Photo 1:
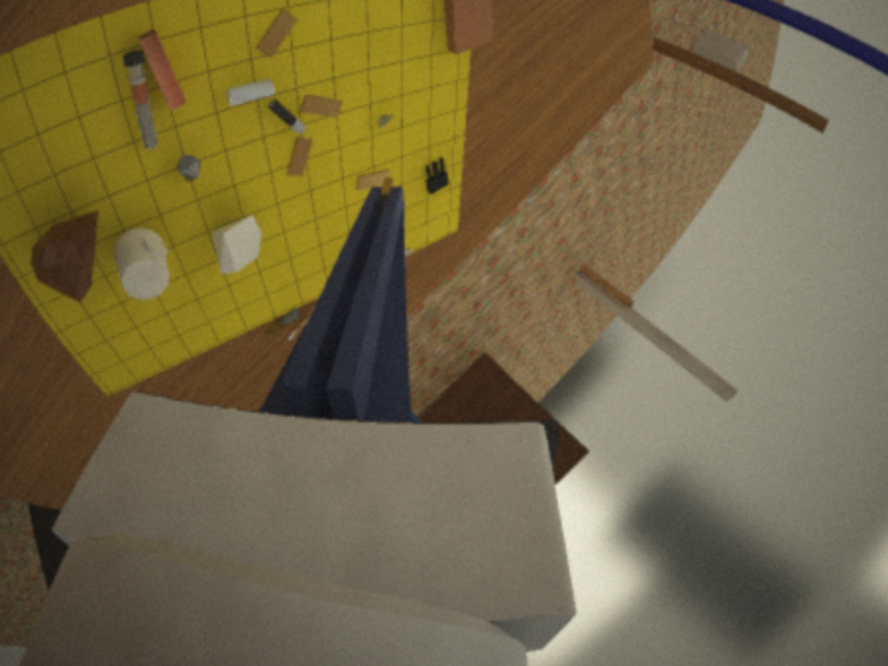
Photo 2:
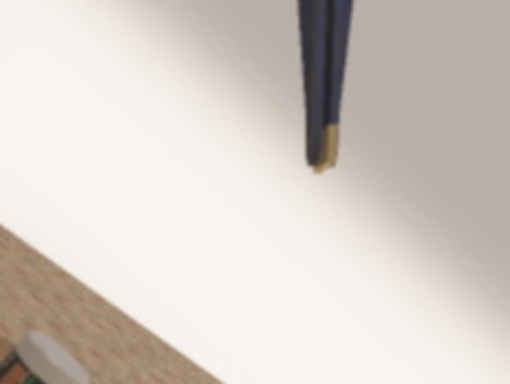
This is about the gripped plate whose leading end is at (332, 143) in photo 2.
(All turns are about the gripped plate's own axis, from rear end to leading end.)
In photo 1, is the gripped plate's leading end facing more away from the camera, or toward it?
away
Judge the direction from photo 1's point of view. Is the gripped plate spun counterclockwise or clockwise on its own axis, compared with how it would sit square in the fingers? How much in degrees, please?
1° counterclockwise
